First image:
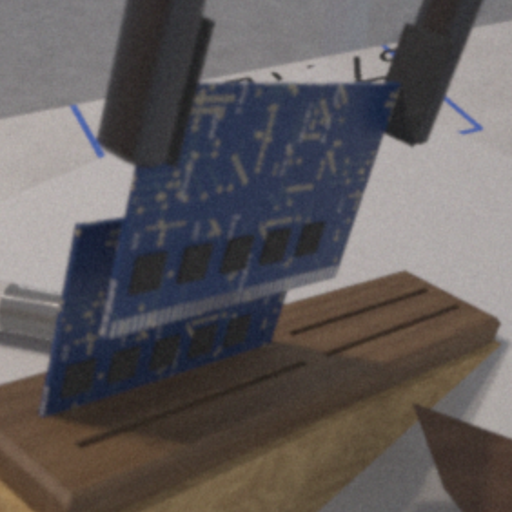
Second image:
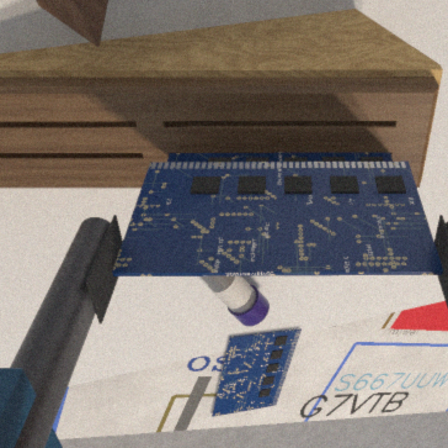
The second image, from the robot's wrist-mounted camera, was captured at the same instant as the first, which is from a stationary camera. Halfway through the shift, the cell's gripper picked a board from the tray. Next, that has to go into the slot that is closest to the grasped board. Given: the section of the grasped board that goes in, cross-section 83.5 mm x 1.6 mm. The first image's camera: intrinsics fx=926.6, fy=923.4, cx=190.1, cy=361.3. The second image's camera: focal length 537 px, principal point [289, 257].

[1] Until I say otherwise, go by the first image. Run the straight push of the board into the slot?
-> Yes. It's lined up and straight, so slide it straight in.
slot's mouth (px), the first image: [206, 398]
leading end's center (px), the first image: [233, 303]
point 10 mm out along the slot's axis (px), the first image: [216, 364]
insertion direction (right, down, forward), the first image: [-0.23, 0.85, 0.47]
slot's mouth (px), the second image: [279, 124]
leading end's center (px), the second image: [279, 163]
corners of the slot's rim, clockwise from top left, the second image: [167, 121], [392, 121], [391, 126], [167, 127]
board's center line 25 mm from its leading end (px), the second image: [278, 210]
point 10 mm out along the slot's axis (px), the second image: [279, 138]
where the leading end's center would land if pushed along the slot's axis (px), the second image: [280, 124]
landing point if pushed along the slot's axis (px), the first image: [205, 398]
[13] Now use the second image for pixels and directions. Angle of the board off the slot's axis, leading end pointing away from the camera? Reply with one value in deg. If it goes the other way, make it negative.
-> 0
